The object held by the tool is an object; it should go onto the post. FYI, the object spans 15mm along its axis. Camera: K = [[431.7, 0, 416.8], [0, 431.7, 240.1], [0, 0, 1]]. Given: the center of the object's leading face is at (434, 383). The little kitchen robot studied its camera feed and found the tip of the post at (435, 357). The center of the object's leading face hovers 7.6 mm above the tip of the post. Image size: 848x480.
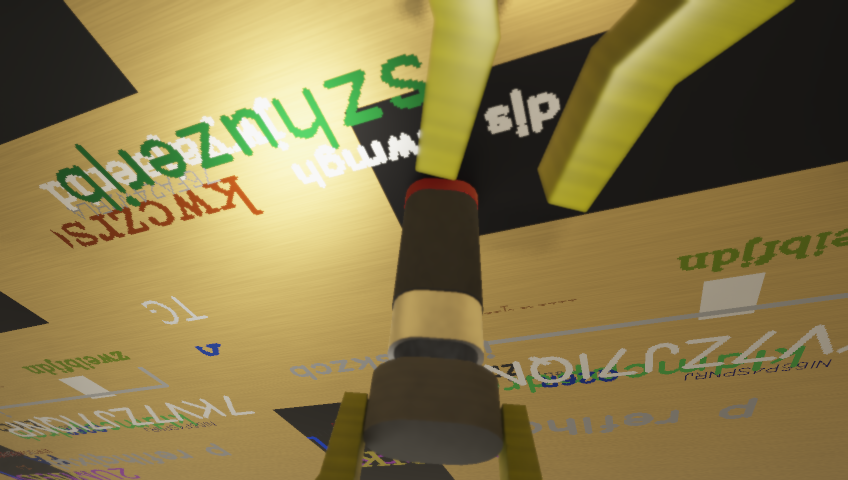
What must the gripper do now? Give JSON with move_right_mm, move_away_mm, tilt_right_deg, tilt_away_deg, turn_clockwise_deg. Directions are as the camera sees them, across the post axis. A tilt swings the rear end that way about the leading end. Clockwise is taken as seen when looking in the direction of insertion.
{"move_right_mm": 0.0, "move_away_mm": 0.0, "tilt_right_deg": 0, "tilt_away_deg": 0, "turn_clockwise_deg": 0}
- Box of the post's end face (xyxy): [387, 336, 484, 375]
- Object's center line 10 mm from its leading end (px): (433, 421)
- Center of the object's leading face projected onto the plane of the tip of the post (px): (435, 357)
